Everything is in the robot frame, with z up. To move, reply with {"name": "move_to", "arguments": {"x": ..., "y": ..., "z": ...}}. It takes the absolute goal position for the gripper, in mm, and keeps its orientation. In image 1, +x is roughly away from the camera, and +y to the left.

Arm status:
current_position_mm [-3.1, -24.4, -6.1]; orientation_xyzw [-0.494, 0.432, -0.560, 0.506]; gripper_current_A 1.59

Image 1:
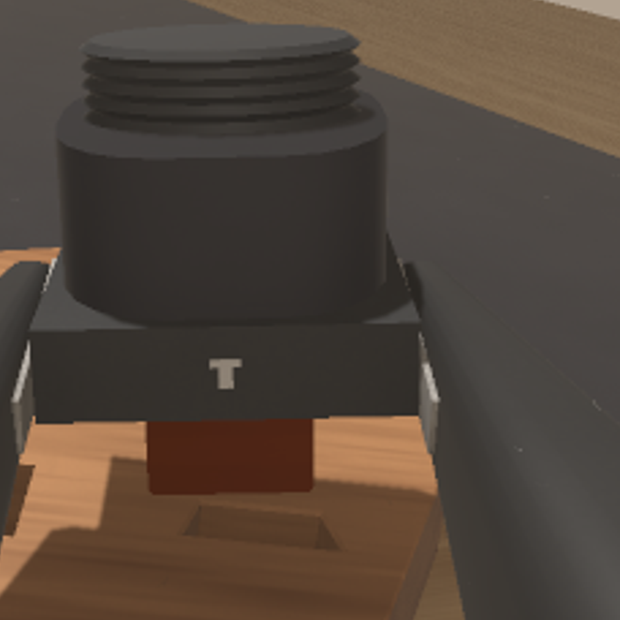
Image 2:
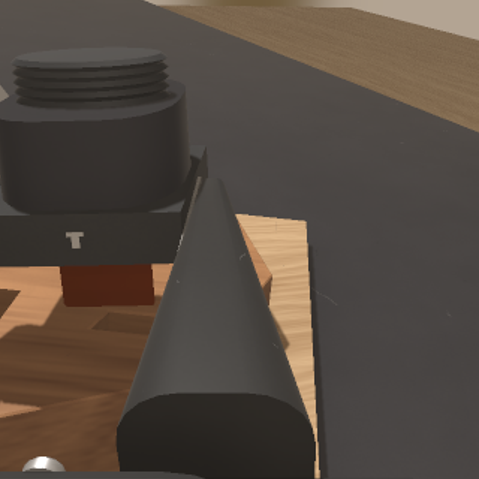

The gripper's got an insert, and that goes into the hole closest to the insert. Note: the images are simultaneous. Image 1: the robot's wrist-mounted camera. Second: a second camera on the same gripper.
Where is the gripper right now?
[-3.1, -24.4, -6.1]

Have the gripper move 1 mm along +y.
{"name": "move_to", "arguments": {"x": -3.1, "y": -23.4, "z": -6.1}}

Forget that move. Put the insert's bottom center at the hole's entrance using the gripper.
{"name": "move_to", "arguments": {"x": 1.5, "y": -30.2, "z": -16.2}}

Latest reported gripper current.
1.59 A
